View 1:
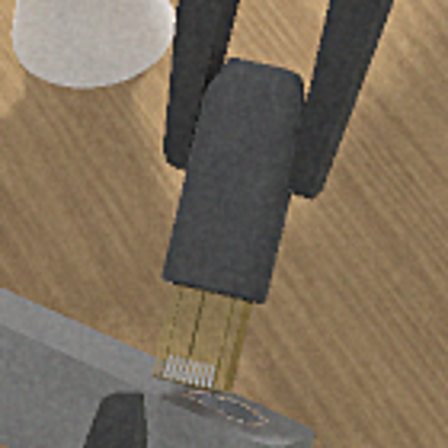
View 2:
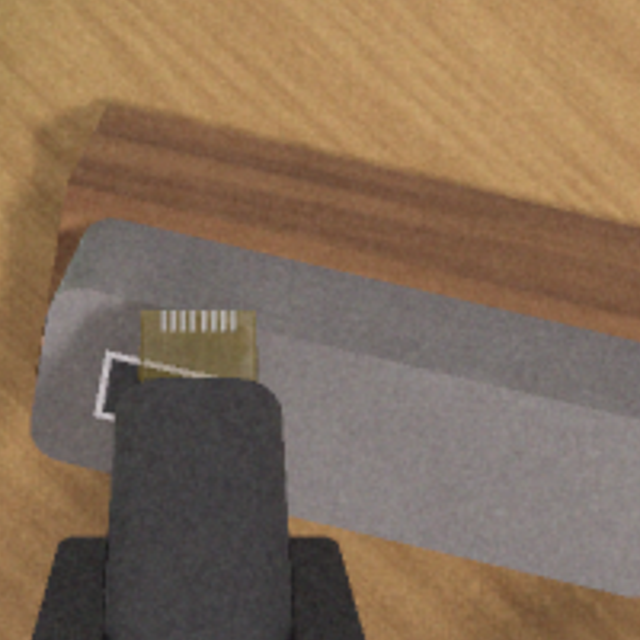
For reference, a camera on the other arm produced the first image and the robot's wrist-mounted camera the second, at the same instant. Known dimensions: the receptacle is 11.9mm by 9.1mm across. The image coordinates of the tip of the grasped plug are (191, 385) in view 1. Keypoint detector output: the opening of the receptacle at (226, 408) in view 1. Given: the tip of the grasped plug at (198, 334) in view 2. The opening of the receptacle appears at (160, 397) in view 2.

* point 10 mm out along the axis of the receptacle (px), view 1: (246, 351)
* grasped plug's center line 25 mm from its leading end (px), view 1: (228, 230)
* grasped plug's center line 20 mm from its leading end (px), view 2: (198, 460)
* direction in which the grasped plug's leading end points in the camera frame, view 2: [0.00, -0.68, 0.74]
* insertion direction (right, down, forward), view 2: [0.14, -0.54, 0.83]
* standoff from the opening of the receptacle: 3.8 mm
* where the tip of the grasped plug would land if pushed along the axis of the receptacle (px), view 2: (203, 318)
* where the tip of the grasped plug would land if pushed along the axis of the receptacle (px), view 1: (183, 407)
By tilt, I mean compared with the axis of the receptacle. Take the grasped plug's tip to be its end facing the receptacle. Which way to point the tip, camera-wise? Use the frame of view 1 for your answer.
Away from the camera.
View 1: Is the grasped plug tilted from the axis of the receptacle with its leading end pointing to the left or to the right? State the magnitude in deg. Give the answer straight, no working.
right, 6°
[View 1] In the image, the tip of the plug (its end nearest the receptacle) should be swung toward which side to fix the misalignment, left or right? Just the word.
left
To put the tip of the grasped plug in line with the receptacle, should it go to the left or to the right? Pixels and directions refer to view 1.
right
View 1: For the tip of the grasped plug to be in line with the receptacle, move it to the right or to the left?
right
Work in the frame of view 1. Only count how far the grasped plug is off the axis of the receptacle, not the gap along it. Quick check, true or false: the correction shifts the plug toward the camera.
False
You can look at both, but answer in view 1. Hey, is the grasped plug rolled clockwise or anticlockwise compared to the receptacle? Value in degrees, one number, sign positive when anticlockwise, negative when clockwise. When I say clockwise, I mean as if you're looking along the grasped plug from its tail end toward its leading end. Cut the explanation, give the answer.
10
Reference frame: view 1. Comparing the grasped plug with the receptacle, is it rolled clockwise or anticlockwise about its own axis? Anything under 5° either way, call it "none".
anticlockwise
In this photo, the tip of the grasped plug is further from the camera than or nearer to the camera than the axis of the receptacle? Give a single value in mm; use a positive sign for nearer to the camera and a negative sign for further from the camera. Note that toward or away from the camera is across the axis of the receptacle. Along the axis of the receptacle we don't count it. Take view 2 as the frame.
10.8
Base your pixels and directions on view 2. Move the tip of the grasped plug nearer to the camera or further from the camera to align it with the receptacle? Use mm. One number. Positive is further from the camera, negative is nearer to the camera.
10.8
